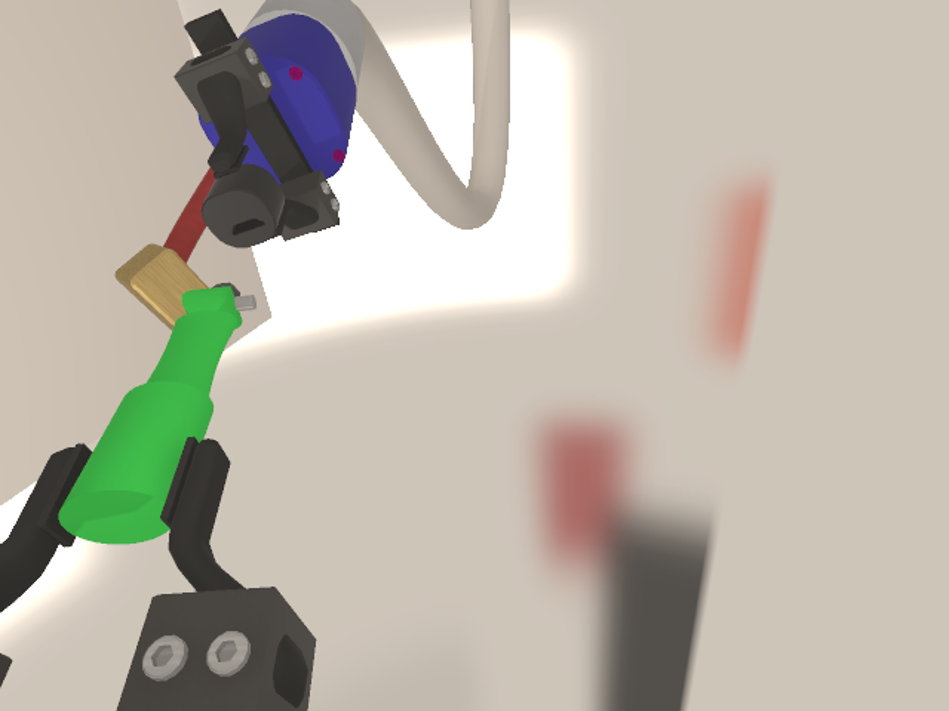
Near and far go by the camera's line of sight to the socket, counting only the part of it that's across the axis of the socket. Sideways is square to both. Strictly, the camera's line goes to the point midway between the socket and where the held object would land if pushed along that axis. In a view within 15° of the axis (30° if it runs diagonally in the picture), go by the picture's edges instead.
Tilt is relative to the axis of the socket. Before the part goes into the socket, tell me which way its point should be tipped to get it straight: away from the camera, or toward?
Toward
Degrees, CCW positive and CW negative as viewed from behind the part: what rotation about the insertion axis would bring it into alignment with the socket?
16°
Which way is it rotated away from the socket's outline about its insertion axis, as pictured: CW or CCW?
CW
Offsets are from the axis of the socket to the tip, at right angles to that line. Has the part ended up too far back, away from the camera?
Yes
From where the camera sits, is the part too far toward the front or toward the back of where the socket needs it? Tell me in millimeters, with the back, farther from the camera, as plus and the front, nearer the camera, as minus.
+4.5 mm
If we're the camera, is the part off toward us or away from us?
away from us
